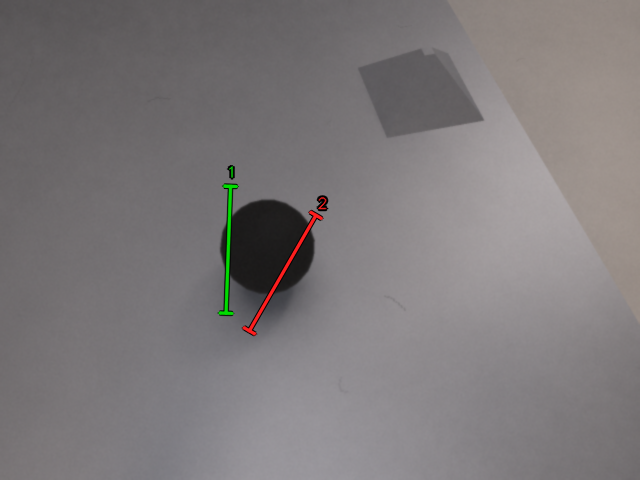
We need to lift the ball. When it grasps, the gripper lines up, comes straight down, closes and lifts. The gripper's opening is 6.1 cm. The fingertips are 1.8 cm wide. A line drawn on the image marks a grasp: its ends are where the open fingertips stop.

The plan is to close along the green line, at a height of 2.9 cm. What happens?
It slips out of the fingers as they lift.
